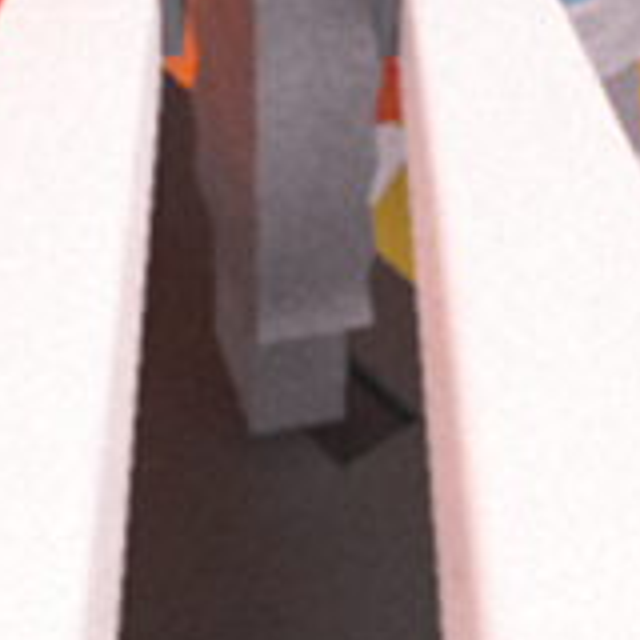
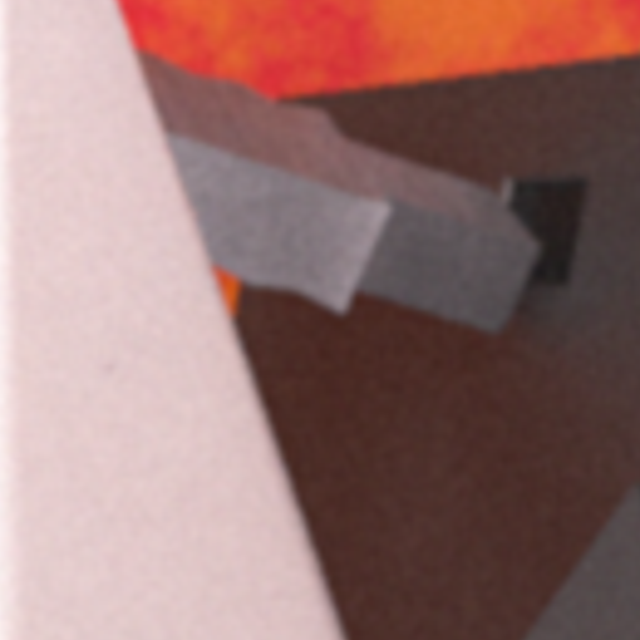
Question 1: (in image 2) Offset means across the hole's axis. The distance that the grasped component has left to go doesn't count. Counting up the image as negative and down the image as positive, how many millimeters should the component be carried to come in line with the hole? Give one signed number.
-3 mm
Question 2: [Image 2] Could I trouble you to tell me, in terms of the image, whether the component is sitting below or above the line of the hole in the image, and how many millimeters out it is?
Below, 3 mm
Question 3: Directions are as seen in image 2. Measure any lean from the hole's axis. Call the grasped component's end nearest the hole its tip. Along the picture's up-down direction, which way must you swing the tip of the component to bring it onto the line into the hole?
Upward
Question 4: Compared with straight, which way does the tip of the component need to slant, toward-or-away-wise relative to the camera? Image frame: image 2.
Away from the camera
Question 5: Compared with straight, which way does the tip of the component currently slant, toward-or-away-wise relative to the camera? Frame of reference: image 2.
Toward the camera
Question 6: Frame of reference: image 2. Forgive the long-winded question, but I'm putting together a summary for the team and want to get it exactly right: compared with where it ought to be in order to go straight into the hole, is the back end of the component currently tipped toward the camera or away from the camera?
Away
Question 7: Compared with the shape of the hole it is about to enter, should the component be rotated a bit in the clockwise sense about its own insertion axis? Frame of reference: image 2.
No
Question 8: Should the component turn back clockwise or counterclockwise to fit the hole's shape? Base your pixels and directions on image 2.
counterclockwise
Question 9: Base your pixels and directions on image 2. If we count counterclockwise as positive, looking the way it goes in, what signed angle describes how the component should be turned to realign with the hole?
23°
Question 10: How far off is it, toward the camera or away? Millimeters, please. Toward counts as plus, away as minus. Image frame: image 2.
-3 mm
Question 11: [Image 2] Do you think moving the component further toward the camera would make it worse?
No
